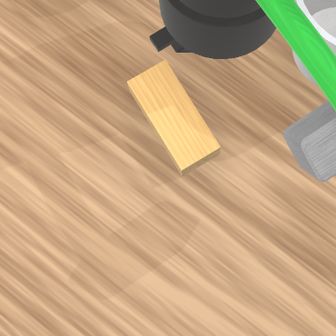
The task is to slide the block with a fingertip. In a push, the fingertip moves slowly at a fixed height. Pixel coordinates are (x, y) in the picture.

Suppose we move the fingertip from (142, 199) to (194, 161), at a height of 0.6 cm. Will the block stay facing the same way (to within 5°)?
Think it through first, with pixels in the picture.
In the picture, it goes mostly right.
The center of mass is at (173, 118).
The push's line passes below the center of mass.
Pushing right, below the center of mass, turns it counterclockwise.
Answer: No.
